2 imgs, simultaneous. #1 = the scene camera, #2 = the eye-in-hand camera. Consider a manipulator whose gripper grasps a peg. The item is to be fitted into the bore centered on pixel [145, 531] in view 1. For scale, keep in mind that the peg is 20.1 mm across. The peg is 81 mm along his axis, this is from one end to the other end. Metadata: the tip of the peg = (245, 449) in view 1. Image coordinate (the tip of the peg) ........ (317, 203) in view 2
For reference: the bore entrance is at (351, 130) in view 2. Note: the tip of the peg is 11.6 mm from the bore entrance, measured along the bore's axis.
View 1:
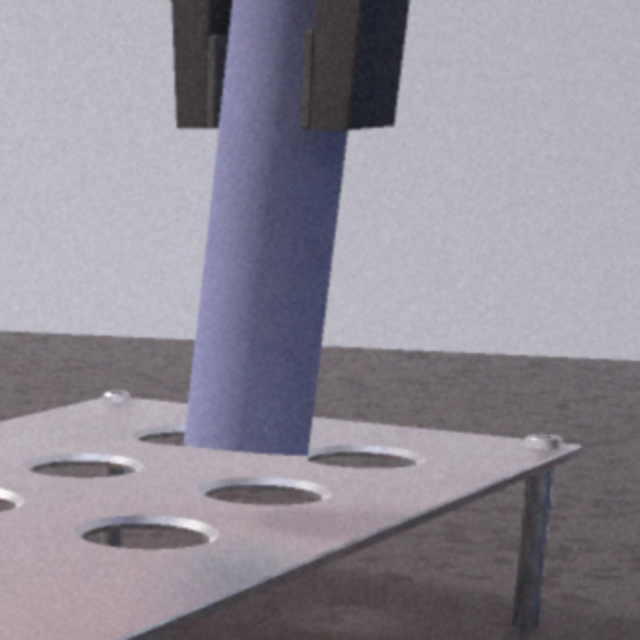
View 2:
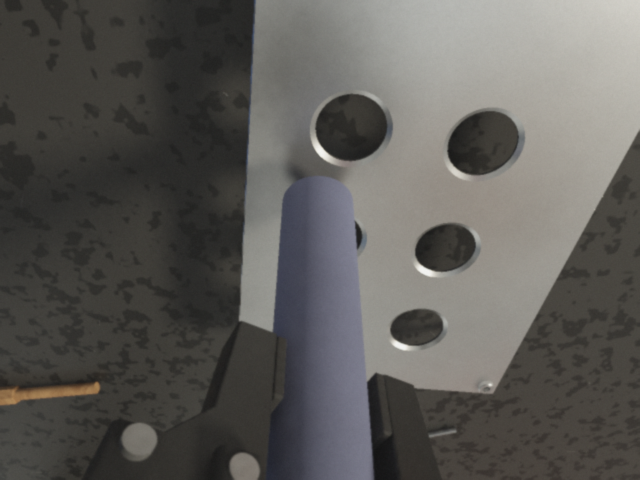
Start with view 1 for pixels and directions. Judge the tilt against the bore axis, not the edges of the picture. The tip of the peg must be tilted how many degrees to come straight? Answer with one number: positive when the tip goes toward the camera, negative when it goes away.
-8°
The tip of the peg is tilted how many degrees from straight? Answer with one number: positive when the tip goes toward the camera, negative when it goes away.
+8°
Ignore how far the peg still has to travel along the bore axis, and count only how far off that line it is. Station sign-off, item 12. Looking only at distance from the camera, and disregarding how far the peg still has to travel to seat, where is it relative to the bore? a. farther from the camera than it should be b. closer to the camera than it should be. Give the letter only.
a
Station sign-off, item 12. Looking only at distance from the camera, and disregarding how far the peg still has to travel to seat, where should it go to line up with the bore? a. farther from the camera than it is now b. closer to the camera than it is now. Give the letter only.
b
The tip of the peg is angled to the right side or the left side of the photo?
It is angled to the left side.
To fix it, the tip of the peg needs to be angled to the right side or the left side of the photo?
It needs to be angled to the right side.
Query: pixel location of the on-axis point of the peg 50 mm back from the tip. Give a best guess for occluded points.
(281, 140)
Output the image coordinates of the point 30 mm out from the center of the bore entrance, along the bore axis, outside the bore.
(151, 348)
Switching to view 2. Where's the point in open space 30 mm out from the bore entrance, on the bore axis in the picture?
(359, 184)
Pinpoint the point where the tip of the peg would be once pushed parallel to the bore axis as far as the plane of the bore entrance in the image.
(317, 183)
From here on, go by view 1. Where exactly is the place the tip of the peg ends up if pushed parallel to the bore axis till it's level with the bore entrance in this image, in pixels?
(242, 517)
